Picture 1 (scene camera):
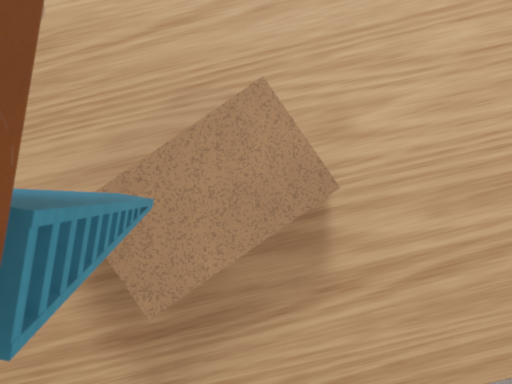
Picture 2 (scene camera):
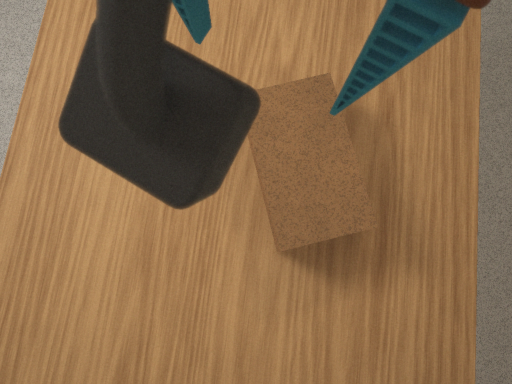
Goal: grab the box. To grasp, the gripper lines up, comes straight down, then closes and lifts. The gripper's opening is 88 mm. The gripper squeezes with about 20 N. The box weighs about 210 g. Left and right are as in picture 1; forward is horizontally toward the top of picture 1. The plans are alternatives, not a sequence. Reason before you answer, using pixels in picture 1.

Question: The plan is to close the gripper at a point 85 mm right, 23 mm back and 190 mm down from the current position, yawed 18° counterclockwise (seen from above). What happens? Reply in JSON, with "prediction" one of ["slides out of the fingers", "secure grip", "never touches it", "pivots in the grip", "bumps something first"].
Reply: Open fingertips: (303, 119) and (319, 224)
Their height above the table: 6 mm
Way in: clear.
The fingers overlap it by 44 mm from their tips.
They meet a corner or a slope.
That's too steep for friction to hold.
Answer: {"prediction": "slides out of the fingers"}

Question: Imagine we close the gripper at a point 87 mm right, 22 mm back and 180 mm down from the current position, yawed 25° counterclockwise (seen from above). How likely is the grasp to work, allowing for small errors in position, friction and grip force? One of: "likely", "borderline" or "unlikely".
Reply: Open fingertips: (301, 116) and (332, 221)
Their height above the table: 16 mm
Way in: clear.
The fingers overlap it by 34 mm from their tips.
They meet a corner or a slope.
That's too steep for friction to hold.
Answer: unlikely
